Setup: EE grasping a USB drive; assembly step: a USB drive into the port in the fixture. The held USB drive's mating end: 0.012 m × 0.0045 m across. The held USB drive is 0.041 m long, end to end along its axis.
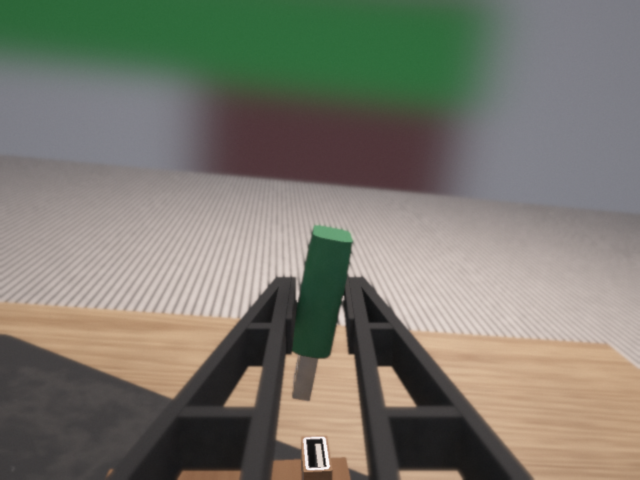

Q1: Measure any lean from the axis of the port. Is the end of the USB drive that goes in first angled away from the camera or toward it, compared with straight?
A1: toward

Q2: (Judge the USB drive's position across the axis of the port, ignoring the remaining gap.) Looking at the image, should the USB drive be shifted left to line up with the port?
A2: No

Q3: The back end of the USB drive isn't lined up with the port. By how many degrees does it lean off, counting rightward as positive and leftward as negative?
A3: +11°

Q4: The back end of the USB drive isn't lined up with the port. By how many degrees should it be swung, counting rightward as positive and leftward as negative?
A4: -11°

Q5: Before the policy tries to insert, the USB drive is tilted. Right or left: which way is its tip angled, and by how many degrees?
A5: Left, 11 degrees

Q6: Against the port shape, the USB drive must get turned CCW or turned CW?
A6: CCW

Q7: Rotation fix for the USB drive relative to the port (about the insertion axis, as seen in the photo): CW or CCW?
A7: CCW

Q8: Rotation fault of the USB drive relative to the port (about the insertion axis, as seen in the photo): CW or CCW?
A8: CW

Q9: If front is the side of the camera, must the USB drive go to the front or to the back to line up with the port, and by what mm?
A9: To the back, 2.0 mm.

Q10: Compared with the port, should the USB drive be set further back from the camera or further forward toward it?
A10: Further back
